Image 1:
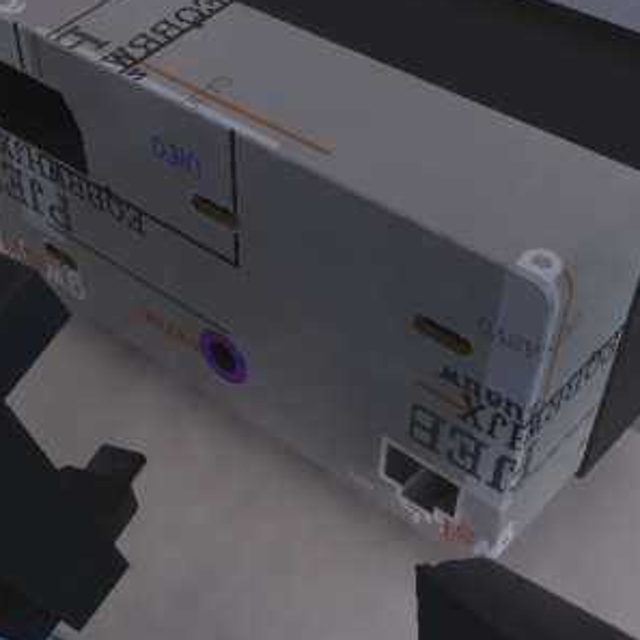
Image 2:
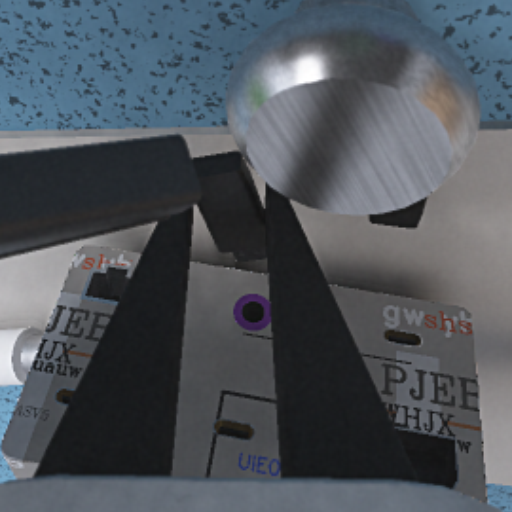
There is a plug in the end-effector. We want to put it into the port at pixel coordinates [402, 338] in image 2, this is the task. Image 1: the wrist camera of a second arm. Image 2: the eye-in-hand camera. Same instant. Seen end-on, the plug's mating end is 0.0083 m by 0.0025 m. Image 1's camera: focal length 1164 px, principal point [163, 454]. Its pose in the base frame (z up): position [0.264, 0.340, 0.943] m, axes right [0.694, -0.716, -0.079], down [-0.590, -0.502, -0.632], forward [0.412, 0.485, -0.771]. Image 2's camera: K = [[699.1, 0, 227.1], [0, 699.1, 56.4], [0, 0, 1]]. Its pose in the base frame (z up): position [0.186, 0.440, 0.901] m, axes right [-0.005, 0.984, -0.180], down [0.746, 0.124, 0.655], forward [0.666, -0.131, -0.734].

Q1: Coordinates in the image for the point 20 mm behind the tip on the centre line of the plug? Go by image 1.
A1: [54, 550]
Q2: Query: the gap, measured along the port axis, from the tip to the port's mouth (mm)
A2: 23.4
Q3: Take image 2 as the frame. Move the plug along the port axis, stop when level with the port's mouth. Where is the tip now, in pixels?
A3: [249, 306]
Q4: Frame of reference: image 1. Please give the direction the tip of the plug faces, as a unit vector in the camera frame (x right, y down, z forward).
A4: [0.48, -0.69, 0.54]
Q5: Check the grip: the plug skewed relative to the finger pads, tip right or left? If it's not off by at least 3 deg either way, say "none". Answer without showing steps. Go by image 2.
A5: Right
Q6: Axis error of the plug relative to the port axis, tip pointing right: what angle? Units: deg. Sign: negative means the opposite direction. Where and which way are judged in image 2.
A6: 15
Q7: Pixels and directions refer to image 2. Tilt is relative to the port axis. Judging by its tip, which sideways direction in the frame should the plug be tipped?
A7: Left
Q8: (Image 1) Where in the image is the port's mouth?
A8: [60, 256]
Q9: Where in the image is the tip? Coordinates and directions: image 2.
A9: [252, 256]
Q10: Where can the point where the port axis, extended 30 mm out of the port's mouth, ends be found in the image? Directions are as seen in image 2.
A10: [426, 274]
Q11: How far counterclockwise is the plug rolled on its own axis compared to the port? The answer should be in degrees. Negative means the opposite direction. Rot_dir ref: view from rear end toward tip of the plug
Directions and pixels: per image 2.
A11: 10
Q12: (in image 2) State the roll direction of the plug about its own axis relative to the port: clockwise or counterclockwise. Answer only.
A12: Counterclockwise
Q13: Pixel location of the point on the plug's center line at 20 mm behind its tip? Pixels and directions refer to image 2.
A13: [230, 205]
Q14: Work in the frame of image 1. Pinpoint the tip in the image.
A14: [124, 452]
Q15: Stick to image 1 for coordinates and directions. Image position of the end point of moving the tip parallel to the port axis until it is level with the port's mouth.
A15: [228, 366]
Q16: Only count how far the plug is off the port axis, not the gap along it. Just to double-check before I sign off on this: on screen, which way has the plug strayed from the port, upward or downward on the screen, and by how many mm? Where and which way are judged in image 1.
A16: Downward, 31.4 mm
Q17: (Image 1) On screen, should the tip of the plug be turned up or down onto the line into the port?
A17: down
